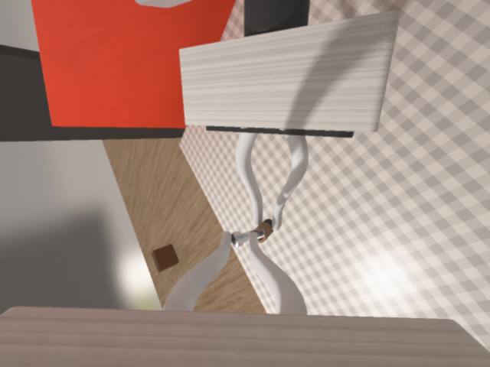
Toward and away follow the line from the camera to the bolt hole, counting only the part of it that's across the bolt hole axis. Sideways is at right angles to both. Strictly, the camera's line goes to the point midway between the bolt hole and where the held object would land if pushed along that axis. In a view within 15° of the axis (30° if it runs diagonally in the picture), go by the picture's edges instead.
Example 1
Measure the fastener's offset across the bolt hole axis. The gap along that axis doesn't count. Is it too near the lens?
Yes
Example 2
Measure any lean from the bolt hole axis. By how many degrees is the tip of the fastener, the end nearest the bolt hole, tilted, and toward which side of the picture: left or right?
25° to the right
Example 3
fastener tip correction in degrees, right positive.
-25
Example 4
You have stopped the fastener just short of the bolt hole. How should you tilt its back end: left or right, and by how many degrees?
Right, 25°
